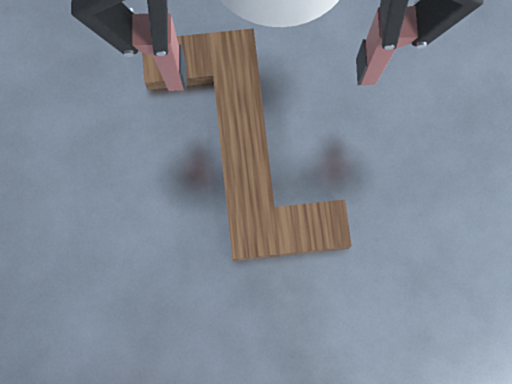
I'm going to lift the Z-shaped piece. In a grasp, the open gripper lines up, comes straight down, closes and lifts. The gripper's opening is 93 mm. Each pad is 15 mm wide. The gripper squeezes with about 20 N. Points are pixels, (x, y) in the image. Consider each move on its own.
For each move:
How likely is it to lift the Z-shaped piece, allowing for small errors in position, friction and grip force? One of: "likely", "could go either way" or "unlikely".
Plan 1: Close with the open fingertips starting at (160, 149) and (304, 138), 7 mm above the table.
likely
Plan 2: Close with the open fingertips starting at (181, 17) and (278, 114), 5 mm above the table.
unlikely
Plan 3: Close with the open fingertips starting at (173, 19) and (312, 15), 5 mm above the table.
unlikely
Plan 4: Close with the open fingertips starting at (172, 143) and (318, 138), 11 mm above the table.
could go either way
